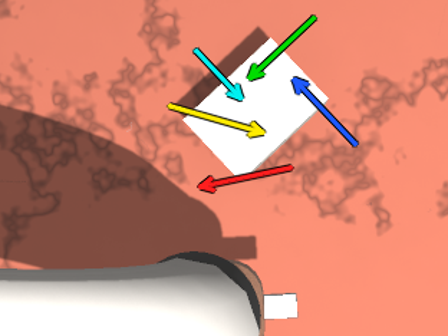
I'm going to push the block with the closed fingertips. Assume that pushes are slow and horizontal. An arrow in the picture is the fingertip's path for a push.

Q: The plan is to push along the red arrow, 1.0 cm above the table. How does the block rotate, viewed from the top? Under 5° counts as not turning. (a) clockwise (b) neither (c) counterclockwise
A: a

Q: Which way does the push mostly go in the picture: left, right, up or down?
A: left
